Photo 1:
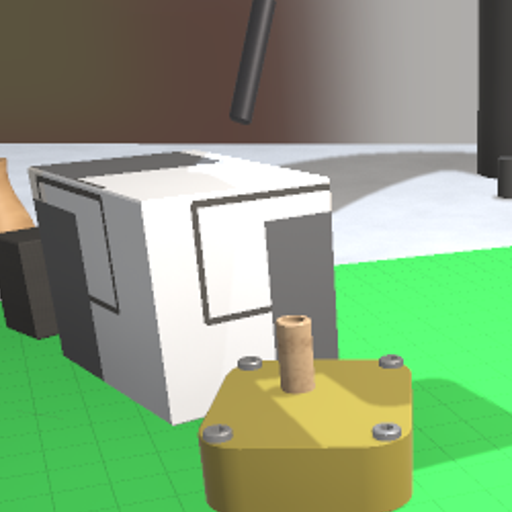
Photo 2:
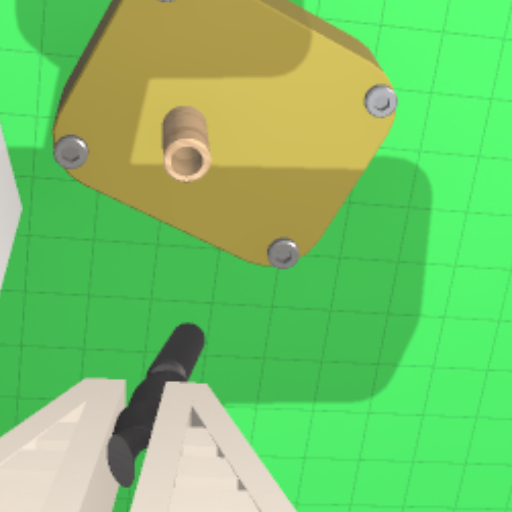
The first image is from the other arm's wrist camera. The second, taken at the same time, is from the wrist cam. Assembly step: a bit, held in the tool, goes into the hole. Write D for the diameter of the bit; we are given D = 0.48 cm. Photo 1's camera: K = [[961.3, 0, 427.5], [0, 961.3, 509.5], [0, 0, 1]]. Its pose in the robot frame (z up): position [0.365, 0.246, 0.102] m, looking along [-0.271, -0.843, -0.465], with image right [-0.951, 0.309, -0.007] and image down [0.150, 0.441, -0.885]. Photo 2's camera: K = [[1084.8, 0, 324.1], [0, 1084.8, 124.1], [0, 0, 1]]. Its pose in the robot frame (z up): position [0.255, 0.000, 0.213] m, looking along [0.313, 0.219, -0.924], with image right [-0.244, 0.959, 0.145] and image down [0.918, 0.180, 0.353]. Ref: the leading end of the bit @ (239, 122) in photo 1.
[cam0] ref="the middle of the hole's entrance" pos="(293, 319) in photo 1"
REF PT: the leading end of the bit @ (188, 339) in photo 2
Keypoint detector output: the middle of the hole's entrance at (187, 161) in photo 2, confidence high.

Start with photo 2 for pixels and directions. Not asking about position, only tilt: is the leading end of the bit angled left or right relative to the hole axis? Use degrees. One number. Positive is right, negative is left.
6
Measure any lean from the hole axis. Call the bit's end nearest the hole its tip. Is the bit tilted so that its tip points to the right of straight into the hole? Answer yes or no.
yes
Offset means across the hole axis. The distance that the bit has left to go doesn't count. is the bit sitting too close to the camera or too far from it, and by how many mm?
too far from the camera, 8 mm
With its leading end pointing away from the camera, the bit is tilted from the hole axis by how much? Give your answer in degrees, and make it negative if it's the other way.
22
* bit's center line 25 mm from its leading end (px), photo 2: (166, 378)
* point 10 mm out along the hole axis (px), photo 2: (188, 184)
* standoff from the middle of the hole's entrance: 45 mm
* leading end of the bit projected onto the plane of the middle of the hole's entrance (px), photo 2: (181, 205)
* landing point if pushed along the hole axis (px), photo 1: (258, 323)
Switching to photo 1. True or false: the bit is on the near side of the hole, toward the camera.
True
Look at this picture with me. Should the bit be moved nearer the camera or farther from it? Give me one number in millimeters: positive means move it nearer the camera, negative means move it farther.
-2 mm
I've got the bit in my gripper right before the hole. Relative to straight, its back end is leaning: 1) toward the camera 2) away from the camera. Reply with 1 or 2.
2
